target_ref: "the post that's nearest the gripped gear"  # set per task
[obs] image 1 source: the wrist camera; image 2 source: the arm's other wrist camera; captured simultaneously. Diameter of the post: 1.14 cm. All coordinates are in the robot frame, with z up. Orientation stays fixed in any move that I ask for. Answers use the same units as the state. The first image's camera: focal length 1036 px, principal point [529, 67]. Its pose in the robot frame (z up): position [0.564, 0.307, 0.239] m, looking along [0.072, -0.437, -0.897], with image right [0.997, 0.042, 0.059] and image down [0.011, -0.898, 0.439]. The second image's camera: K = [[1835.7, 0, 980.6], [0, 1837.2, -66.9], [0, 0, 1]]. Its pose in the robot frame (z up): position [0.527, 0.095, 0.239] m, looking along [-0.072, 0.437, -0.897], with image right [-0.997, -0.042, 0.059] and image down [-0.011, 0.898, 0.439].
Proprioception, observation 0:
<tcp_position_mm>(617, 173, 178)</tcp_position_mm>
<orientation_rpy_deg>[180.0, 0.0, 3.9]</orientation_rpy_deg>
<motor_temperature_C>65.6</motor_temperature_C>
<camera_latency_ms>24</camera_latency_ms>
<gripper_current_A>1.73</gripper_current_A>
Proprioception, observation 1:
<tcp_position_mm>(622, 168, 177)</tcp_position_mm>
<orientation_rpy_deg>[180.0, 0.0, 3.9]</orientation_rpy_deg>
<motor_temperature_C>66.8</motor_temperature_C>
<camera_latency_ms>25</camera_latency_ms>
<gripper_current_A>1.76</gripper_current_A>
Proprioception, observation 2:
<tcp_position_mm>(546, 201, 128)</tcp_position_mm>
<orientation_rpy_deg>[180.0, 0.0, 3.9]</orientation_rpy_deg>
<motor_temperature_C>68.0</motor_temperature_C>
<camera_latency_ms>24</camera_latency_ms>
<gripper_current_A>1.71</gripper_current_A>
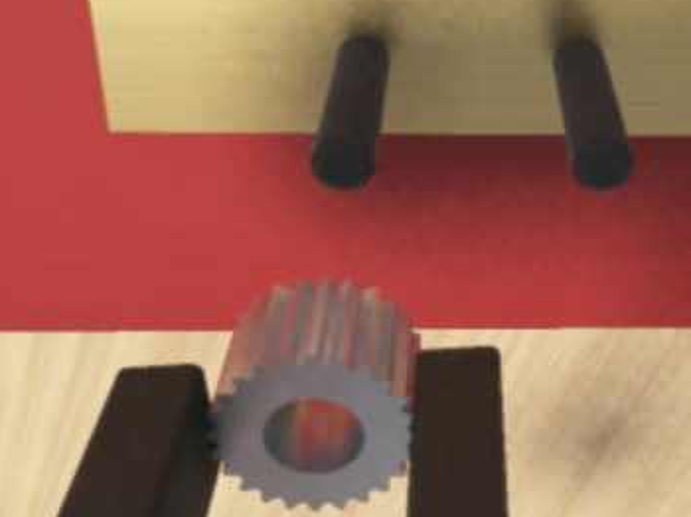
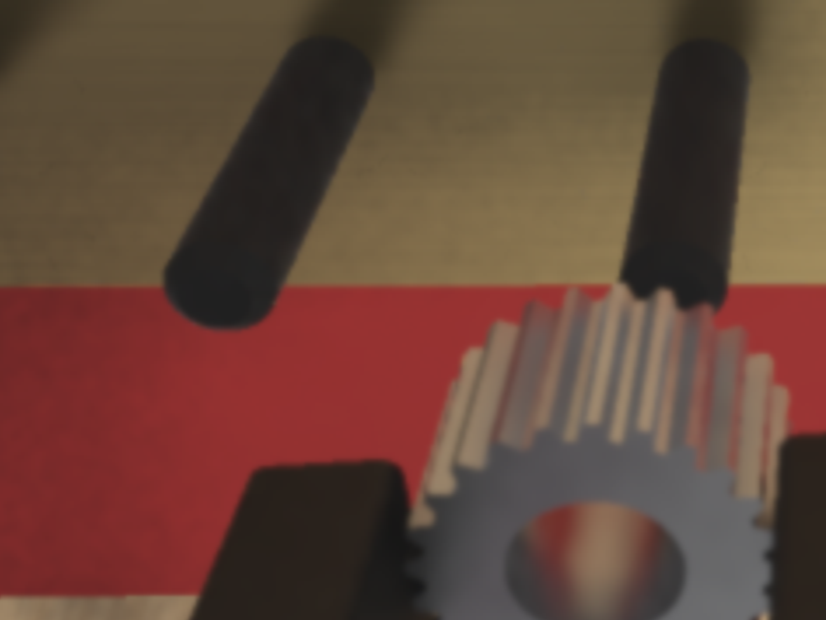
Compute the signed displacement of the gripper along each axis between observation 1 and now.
(-76, 33, -49)
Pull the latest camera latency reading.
24 ms
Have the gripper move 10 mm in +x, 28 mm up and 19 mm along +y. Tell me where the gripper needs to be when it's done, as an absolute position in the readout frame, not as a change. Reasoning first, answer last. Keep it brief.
Now at (546, 201, 128)
Move by (10, 19, 28)
x: 546 + 10 = 556
y: 201 + 19 = 220
z: 128 + 28 = 156
Answer: (556, 220, 156)
